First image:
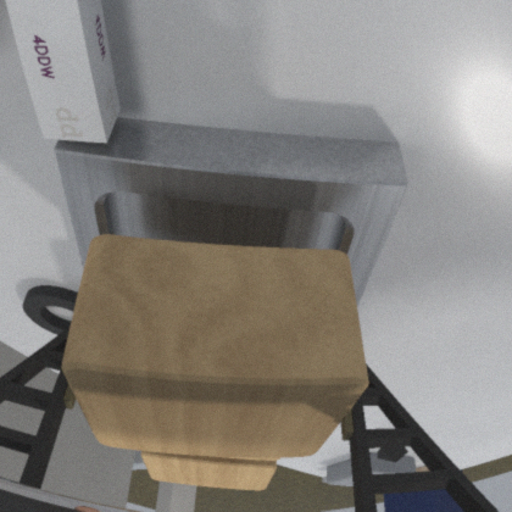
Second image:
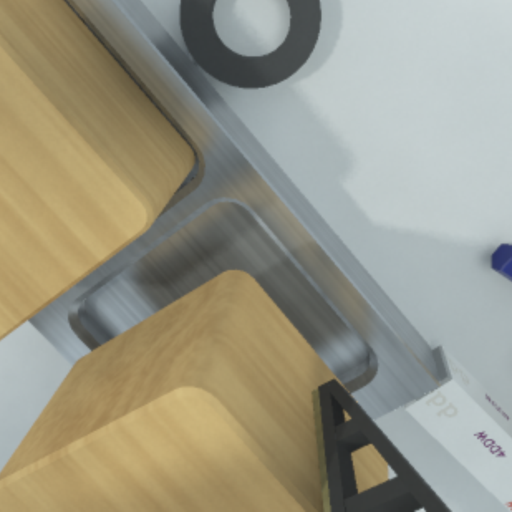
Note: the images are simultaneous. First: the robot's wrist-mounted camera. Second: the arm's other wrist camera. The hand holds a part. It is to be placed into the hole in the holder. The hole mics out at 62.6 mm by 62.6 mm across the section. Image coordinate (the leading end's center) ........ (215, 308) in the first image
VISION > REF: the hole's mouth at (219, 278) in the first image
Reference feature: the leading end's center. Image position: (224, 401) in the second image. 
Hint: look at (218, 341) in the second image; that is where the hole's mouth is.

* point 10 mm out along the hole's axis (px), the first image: (216, 308)
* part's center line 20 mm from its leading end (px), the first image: (212, 377)
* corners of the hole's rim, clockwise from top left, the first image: (98, 193), (351, 218), (312, 335), (123, 316)
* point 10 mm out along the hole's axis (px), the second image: (209, 369)
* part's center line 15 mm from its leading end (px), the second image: (207, 460)
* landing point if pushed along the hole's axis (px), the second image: (234, 359)
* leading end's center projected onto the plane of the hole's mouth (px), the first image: (219, 265)

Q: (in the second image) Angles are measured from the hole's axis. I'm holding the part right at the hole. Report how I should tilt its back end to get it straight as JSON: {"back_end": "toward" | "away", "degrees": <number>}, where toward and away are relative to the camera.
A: {"back_end": "toward", "degrees": 3}

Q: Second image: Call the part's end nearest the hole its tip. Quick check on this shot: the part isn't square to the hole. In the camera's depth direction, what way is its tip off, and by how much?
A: Toward the camera, 3°

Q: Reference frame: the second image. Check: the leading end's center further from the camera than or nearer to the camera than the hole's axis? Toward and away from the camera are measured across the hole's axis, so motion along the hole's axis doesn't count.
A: further

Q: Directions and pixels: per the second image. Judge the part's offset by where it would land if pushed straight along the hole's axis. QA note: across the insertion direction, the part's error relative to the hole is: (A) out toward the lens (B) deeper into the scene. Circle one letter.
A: B

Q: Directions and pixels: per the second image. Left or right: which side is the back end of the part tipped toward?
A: Left

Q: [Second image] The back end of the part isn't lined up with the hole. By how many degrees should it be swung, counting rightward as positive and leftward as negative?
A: +2°

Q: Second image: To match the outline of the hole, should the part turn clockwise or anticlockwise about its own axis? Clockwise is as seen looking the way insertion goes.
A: anticlockwise

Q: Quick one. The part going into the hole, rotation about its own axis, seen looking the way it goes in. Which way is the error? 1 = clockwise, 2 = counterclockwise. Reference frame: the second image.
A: 1

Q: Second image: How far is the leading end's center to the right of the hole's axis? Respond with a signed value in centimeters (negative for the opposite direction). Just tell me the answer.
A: 0.56

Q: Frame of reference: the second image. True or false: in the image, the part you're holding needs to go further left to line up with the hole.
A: True
